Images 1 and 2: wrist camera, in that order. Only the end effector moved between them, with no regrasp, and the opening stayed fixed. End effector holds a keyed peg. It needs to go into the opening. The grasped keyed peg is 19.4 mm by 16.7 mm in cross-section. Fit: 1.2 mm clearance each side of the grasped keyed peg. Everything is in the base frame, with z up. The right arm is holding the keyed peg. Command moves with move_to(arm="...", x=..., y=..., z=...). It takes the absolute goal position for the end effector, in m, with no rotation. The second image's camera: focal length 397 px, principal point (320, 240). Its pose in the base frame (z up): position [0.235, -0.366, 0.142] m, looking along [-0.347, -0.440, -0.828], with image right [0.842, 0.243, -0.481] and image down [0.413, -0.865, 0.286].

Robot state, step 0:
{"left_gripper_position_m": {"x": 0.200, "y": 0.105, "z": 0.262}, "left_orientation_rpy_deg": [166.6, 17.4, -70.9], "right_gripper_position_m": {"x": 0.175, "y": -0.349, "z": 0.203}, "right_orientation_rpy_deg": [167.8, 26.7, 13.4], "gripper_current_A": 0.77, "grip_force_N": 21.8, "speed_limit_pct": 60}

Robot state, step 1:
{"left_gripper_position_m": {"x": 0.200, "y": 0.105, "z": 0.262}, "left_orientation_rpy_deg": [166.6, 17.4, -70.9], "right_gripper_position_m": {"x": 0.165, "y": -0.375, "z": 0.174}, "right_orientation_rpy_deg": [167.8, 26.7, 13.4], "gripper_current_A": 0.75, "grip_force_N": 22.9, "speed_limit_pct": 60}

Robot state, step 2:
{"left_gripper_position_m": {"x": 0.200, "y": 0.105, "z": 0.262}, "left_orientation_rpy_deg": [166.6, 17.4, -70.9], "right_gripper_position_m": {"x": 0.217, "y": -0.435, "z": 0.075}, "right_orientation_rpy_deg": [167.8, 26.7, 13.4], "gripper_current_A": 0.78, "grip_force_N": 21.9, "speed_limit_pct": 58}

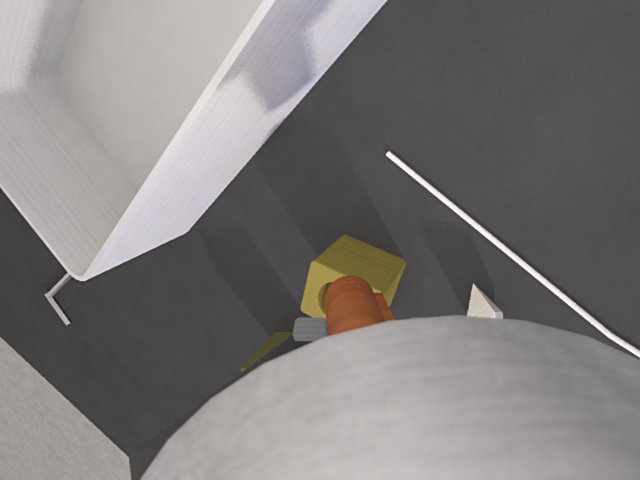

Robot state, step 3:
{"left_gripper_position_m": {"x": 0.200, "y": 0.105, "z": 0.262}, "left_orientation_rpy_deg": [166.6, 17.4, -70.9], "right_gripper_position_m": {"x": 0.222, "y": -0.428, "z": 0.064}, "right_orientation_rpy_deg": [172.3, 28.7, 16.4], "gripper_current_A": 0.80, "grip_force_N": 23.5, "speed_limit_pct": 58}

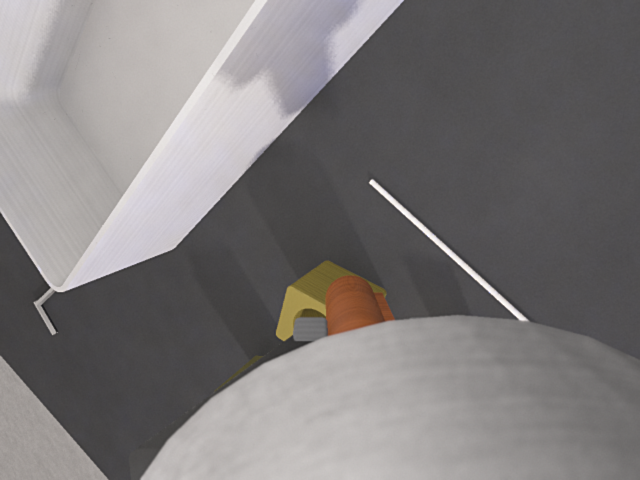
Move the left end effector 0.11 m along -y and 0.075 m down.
move_to(arm="left", x=0.200, y=-0.005, z=0.187)
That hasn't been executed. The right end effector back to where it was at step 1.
move_to(arm="right", x=0.165, y=-0.375, z=0.174)
